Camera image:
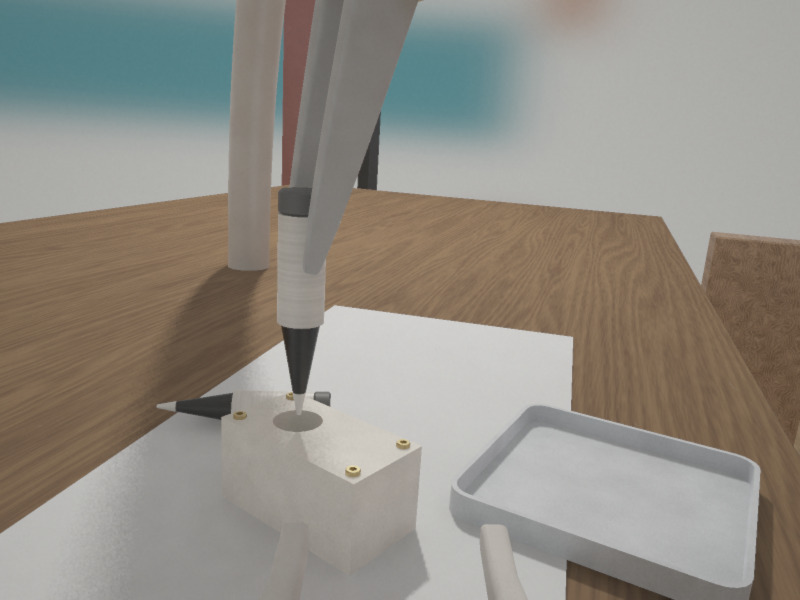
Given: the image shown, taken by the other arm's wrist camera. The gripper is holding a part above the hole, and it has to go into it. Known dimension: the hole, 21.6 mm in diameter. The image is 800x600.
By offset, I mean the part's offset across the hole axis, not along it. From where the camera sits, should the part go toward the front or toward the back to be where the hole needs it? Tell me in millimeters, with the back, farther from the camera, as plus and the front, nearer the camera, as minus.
+6.5 mm
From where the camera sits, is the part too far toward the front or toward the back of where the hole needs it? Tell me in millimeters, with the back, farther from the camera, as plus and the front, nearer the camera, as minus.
-6.5 mm
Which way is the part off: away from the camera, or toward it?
toward
